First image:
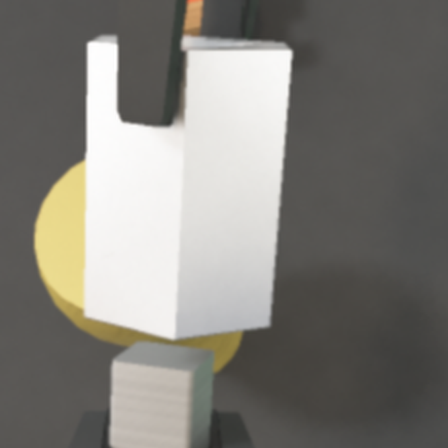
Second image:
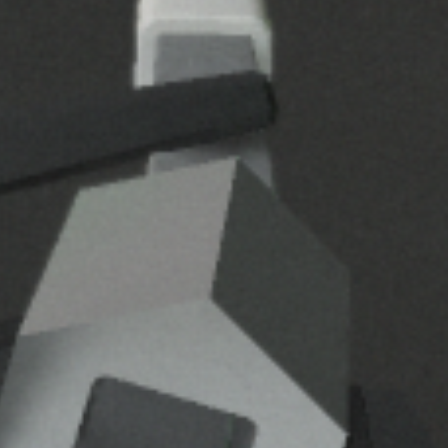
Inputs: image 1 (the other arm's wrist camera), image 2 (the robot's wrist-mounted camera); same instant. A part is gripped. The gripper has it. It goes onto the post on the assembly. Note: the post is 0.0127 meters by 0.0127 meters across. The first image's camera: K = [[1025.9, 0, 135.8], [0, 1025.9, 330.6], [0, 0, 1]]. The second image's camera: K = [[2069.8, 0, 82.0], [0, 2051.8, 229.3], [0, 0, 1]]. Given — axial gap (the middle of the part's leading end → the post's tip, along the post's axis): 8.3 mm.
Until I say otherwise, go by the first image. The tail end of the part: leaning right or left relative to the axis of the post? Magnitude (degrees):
0°

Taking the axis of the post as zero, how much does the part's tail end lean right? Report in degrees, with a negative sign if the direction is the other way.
0

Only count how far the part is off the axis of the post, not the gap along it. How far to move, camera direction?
2.4 mm away from the camera.

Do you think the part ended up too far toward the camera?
Yes

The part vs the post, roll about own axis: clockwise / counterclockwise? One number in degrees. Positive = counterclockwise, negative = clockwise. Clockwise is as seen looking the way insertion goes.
-15

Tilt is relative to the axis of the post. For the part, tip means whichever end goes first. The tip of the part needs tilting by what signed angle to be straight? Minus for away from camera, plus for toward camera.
+5°

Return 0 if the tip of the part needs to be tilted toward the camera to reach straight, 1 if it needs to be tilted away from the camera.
0
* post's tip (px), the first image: (164, 355)
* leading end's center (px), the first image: (178, 306)
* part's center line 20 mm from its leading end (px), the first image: (184, 171)
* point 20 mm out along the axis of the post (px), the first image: (170, 224)
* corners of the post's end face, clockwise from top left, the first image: (110, 361), (138, 340), (215, 350), (193, 372)
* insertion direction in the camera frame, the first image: [-0.04, 0.97, 0.25]
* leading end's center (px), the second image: (191, 300)
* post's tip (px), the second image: (210, 251)
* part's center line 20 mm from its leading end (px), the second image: (173, 382)
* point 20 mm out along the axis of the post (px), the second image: (213, 321)
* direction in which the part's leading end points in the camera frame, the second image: [0.13, -0.32, 0.94]
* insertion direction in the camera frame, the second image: [0.05, -0.30, 0.95]
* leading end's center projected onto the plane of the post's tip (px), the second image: (191, 273)
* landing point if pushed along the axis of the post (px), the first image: (175, 360)

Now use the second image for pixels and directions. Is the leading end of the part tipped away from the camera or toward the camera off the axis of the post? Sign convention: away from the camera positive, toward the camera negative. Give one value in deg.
-1
